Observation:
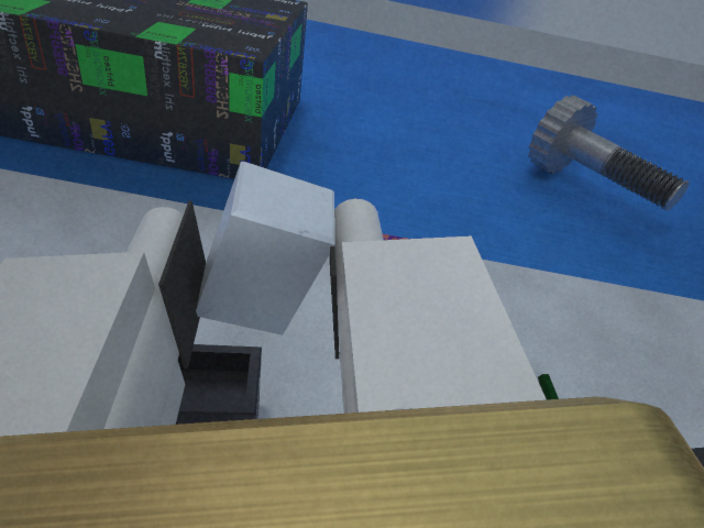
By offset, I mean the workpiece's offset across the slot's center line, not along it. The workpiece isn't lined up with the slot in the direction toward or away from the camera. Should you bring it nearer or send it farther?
Farther
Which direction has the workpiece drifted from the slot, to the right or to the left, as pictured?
It has drifted to the right.
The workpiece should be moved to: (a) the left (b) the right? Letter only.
a
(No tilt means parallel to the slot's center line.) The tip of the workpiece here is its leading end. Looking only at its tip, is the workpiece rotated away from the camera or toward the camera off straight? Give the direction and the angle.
Away from the camera, 8.7°
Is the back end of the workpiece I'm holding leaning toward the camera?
Yes.
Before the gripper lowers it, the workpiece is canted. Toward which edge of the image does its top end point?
Right
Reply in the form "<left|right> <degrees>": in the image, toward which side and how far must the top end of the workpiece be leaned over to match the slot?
left 14.4
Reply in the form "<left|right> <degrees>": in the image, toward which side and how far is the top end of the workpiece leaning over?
right 14.4
